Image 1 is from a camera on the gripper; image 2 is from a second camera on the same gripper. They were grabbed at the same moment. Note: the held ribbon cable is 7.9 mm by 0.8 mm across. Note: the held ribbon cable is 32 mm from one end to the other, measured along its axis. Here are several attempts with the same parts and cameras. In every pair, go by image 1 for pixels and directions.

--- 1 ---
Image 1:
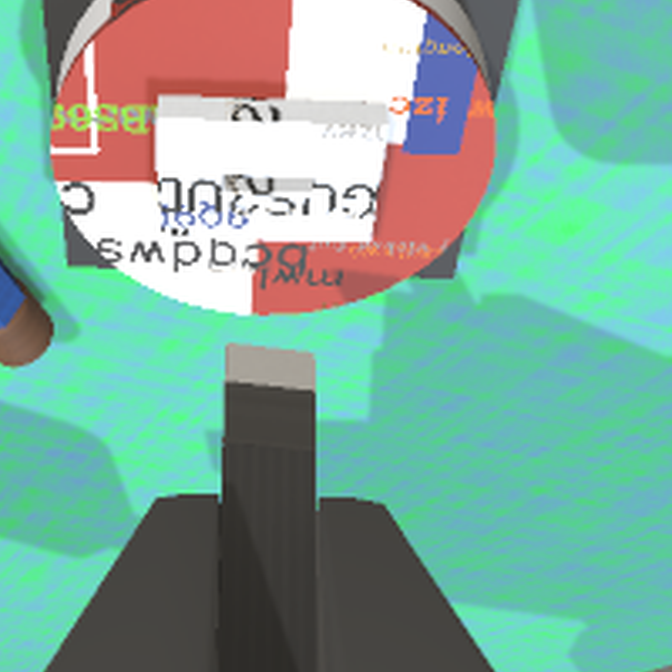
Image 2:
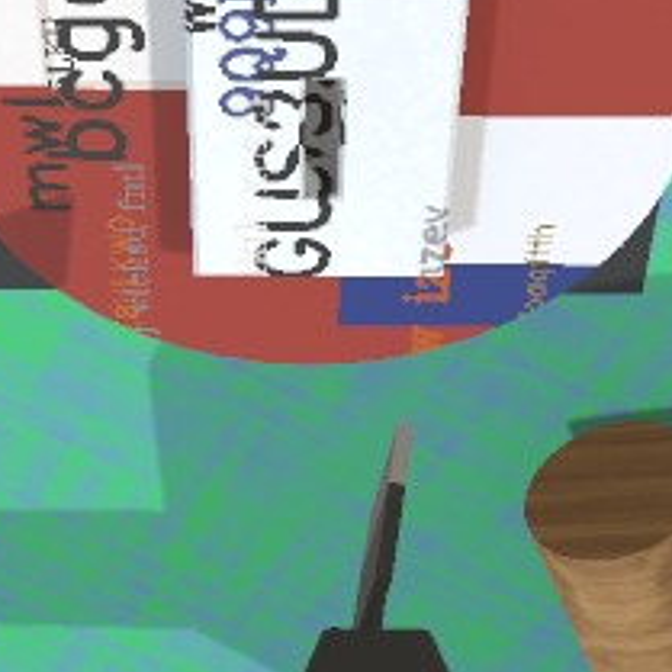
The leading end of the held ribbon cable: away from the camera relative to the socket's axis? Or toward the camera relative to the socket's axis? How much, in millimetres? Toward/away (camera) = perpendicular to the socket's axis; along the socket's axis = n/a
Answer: Toward, 3.5 mm

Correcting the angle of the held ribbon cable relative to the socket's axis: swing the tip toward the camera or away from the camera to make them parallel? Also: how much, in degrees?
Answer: Away, 8°
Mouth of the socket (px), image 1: x=268, y=186
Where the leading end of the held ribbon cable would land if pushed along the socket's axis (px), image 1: x=269, y=160

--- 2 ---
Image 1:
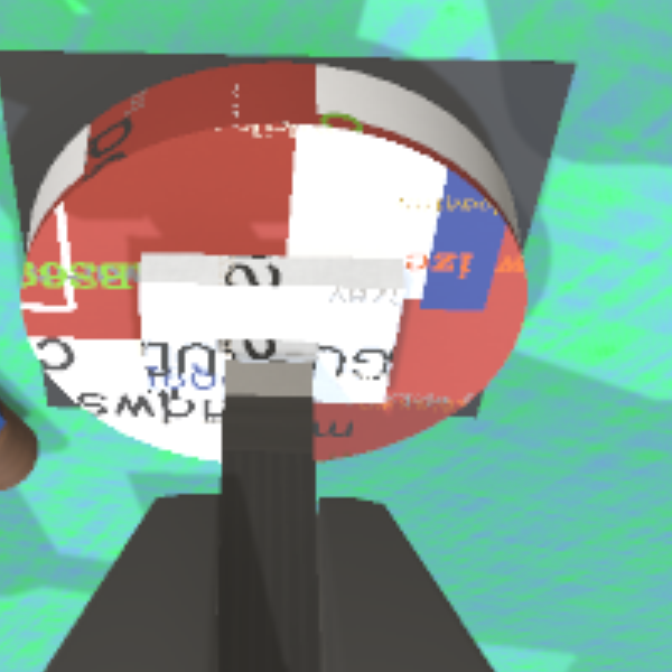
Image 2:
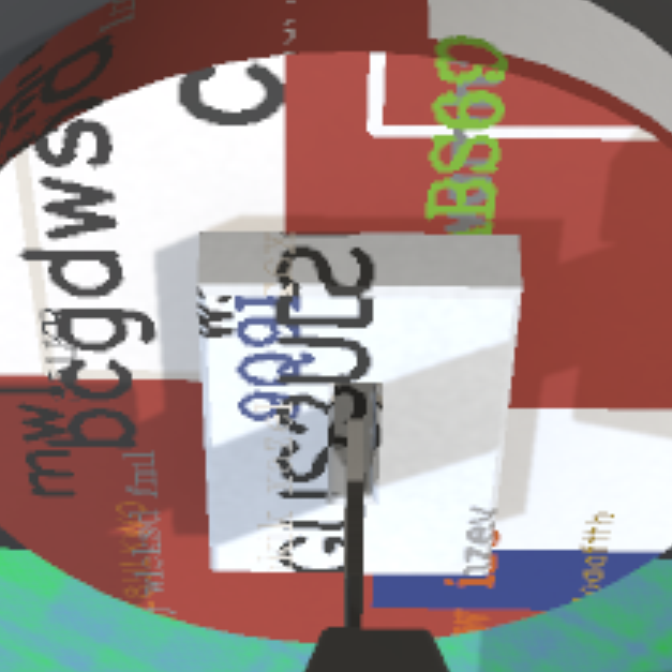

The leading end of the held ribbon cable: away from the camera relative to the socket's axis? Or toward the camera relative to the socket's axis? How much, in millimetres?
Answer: 0.0 mm

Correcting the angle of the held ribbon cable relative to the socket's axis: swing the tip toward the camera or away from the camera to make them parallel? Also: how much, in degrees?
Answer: 0°
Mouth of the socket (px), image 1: x=267, y=349
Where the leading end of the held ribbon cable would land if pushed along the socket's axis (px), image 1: x=267, y=349

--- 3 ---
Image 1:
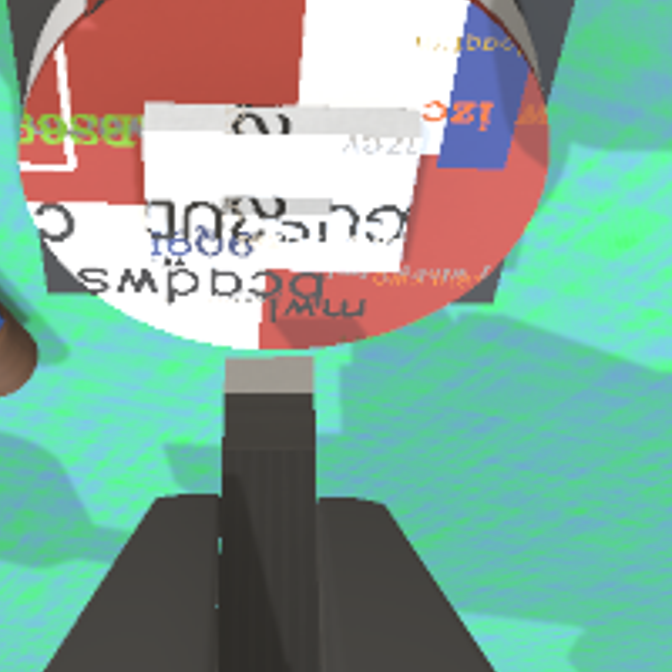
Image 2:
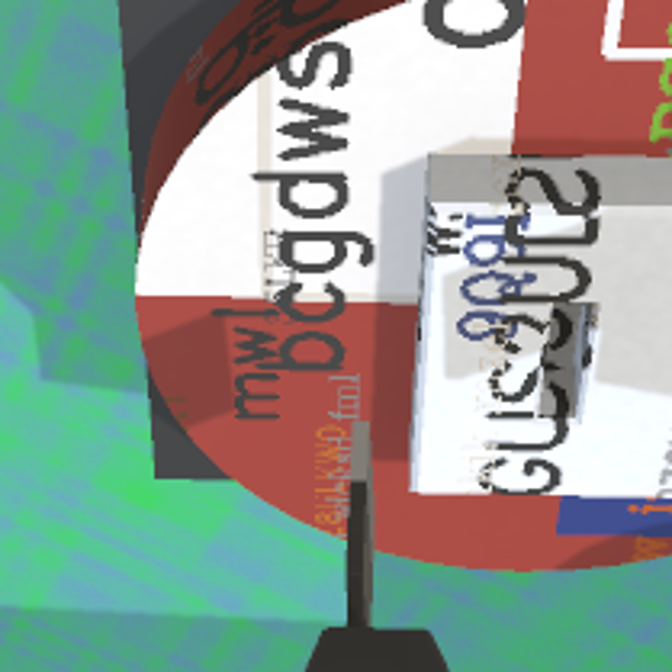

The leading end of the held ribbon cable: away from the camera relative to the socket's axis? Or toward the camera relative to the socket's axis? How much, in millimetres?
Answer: Away, 10.9 mm

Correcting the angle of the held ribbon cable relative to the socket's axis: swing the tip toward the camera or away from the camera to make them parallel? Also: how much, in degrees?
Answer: Away, 1°
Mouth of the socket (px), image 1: x=277, y=209
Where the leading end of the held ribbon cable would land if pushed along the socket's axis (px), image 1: x=269, y=294

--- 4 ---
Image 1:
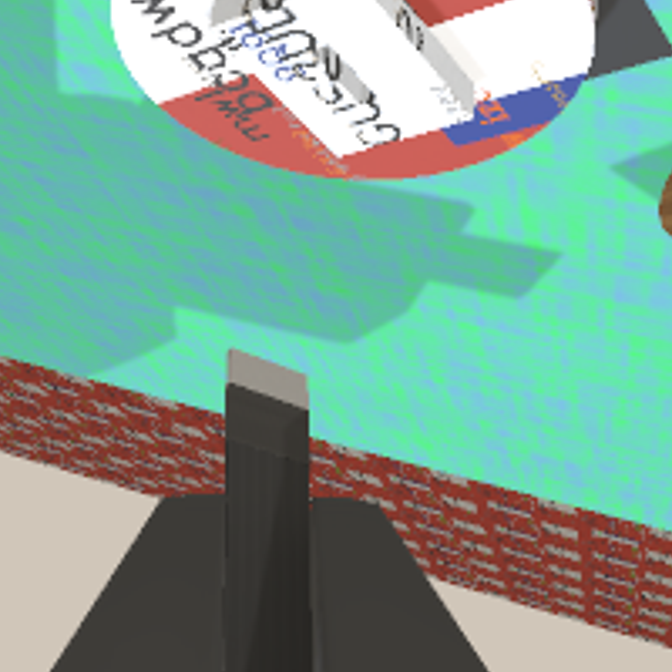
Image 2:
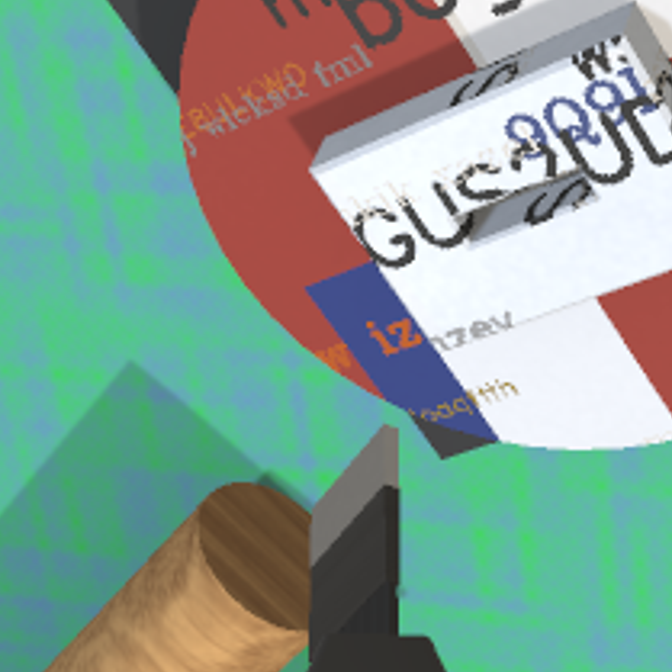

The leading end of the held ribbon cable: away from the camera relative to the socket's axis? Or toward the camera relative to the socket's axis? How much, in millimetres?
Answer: Away, 2.8 mm

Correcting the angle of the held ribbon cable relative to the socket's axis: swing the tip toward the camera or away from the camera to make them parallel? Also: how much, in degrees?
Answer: Toward, 16°
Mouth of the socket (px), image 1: x=344, y=78
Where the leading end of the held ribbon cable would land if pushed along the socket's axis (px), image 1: x=306, y=91
